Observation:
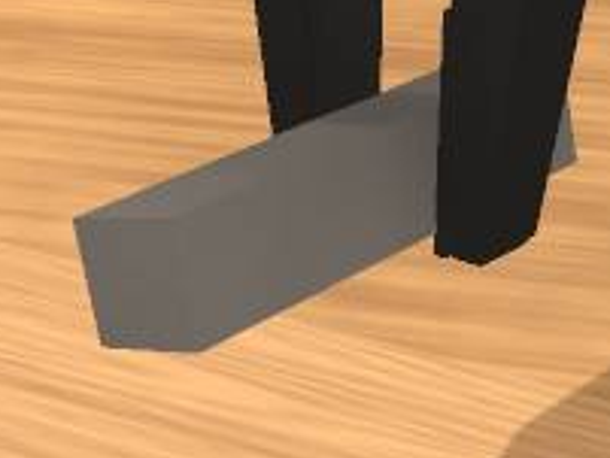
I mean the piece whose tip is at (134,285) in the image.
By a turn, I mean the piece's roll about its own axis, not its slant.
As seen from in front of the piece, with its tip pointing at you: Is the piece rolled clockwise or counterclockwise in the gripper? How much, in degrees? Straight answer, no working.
14 degrees counterclockwise
